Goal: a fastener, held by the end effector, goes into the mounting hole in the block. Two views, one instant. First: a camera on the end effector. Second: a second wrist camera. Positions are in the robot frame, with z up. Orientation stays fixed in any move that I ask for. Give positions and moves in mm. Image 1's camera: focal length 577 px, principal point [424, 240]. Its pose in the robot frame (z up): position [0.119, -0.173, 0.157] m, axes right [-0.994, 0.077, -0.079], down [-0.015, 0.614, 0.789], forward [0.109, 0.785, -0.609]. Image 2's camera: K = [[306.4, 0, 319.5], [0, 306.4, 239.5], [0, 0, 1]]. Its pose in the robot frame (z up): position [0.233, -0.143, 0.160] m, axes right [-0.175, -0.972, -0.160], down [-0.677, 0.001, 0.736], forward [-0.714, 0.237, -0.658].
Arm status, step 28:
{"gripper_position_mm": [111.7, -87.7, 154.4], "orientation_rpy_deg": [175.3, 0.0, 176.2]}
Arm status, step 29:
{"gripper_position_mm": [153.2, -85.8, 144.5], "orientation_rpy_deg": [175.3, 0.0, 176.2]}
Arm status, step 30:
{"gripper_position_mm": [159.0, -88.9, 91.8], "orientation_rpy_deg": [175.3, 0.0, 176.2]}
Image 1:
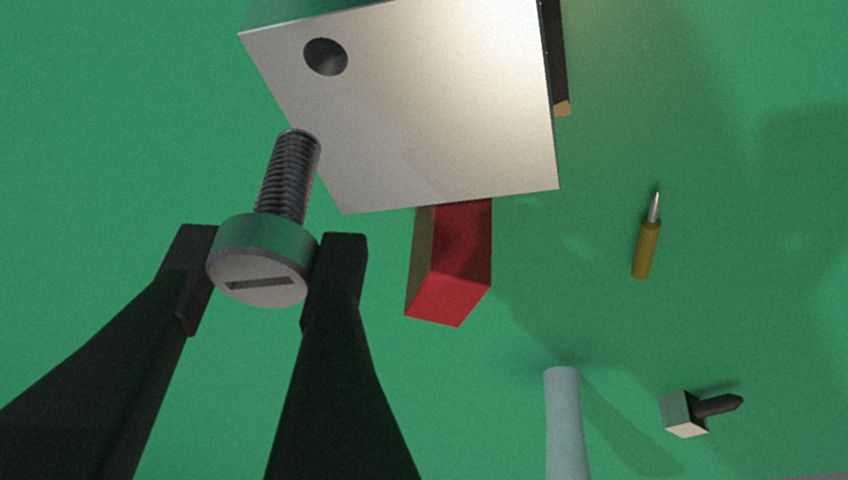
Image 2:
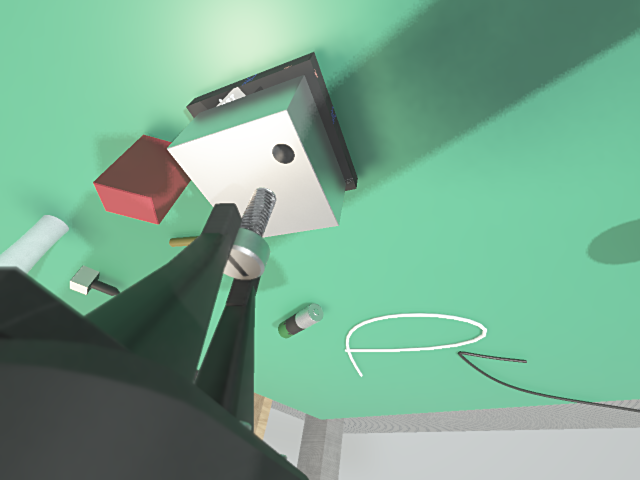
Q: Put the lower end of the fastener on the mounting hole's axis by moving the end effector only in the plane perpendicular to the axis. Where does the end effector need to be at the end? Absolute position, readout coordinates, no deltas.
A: [159.1, -88.9, 91.8]
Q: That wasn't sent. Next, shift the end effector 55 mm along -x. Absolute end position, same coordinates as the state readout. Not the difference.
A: [104.0, -88.9, 91.8]
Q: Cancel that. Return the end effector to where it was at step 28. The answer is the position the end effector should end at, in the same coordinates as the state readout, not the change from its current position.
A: [111.7, -87.7, 154.4]
